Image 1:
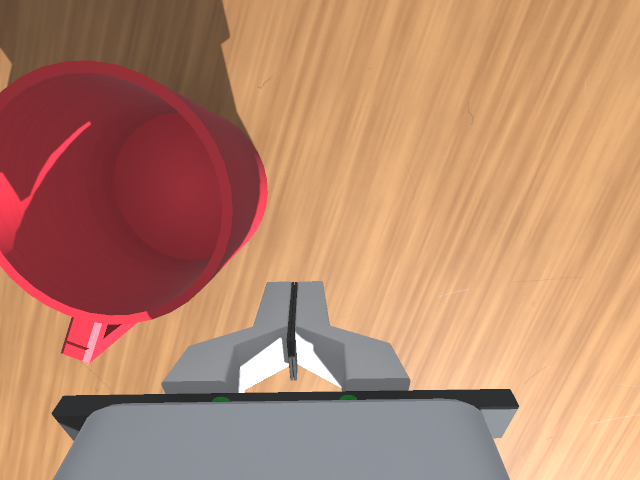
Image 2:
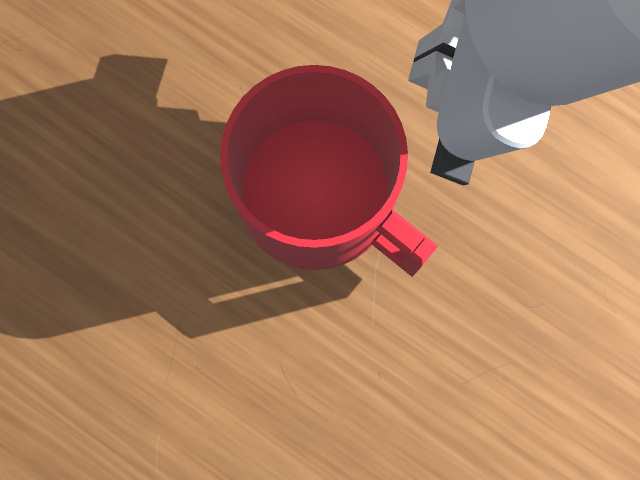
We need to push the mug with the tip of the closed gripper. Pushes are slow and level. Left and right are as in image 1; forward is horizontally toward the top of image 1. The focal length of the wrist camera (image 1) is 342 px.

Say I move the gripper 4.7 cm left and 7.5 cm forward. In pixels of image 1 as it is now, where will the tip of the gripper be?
(163, 105)

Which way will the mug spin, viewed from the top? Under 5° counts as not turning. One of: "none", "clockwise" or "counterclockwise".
counterclockwise

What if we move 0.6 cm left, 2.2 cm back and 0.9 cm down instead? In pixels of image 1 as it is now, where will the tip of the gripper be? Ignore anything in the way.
(283, 339)

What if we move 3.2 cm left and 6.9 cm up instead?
(122, 427)

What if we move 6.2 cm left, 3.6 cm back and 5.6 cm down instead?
(197, 323)

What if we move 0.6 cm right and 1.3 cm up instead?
(308, 315)

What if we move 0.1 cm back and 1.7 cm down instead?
(298, 288)

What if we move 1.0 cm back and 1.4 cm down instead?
(298, 310)

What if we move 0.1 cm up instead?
(296, 302)

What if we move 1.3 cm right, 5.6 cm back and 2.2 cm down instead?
(327, 389)
